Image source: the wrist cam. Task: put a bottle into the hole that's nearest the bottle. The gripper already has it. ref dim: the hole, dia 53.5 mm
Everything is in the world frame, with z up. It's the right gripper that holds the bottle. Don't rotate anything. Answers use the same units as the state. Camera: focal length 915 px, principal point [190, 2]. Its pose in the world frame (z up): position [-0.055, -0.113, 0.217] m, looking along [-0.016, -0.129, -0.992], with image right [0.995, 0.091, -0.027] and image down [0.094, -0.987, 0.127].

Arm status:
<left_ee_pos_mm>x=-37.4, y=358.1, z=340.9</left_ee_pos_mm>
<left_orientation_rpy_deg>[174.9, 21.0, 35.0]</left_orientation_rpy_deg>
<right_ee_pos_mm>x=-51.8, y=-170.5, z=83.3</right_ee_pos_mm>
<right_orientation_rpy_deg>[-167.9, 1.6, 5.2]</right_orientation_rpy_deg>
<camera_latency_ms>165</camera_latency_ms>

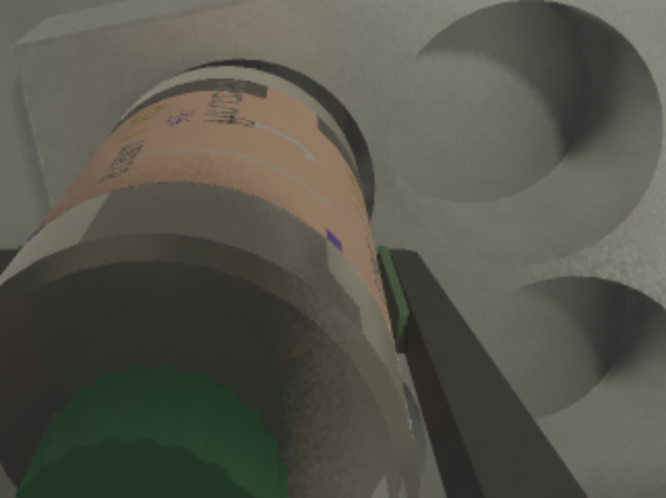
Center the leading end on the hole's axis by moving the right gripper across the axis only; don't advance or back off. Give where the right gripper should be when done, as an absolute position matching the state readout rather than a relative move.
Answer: x=-49.4, y=-170.9, z=83.3

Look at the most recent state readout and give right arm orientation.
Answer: [-167.9, 1.6, 5.2]
